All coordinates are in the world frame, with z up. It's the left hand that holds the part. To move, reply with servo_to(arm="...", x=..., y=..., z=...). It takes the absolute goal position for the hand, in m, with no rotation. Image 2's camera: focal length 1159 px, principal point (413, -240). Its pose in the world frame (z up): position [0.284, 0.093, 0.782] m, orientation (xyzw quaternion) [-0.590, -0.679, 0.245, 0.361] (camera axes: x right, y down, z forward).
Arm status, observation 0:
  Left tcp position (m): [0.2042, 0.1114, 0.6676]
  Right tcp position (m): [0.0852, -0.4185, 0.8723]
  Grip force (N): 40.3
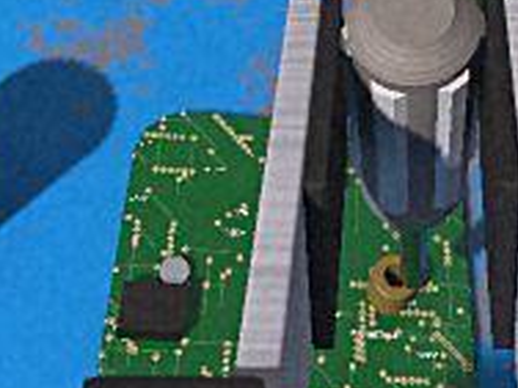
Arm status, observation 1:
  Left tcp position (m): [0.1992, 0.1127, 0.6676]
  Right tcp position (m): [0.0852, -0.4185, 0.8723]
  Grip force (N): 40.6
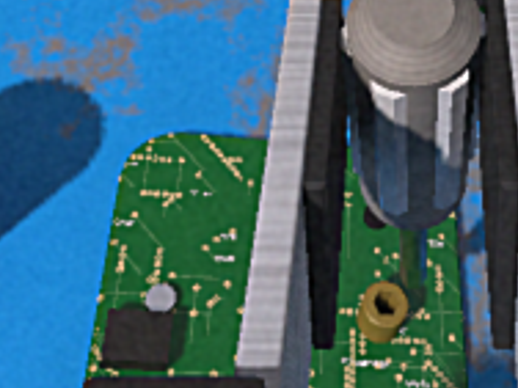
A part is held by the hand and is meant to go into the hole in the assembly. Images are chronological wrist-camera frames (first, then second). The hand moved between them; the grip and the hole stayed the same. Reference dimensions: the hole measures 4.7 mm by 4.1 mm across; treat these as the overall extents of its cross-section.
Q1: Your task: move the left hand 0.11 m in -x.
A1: servo_to(arm="left", x=0.0892, y=0.1127, z=0.6676)

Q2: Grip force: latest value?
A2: 40.6 N
